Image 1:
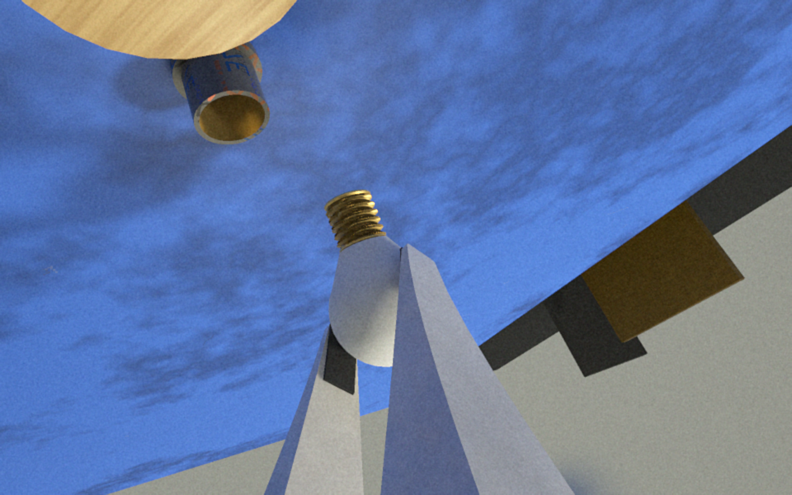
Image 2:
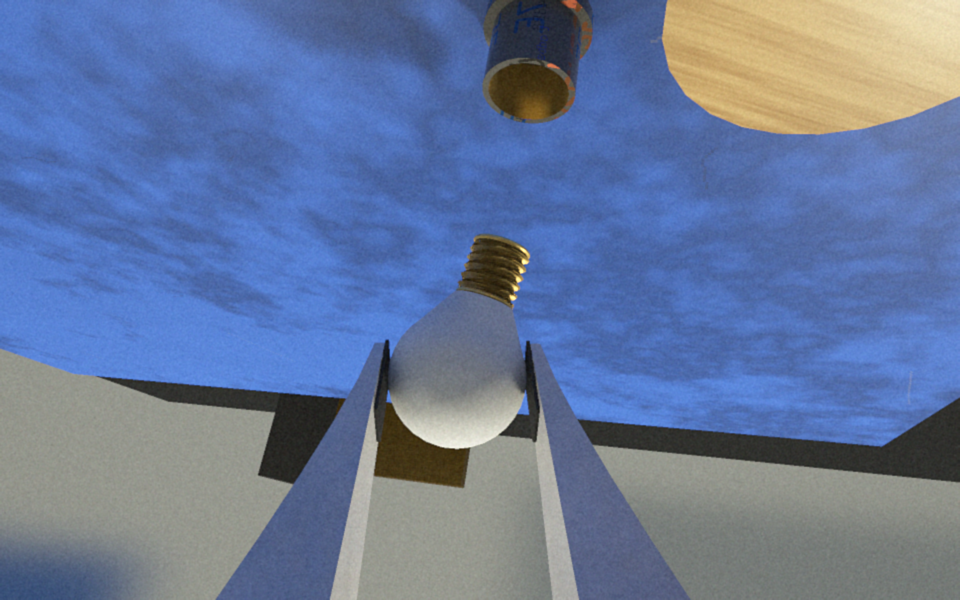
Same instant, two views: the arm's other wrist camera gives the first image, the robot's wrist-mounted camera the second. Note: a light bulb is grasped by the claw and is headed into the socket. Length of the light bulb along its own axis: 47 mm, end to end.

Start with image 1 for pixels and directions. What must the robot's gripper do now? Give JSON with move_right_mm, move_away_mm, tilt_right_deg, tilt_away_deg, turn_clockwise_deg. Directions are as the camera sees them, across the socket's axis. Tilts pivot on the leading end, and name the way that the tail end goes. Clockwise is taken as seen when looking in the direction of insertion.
{"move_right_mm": -20.1, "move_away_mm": -24.5, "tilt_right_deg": 1, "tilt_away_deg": -14, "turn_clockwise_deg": 0}
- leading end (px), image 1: [346, 199]
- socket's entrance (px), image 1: [232, 118]
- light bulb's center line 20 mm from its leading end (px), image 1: [371, 266]
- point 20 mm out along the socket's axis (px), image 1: [253, 184]
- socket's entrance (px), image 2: [528, 92]
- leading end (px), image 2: [502, 245]
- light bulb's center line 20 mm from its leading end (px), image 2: [474, 327]
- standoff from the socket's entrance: 1.69 cm
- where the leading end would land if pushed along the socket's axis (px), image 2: [512, 183]
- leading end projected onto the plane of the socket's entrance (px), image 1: [327, 153]
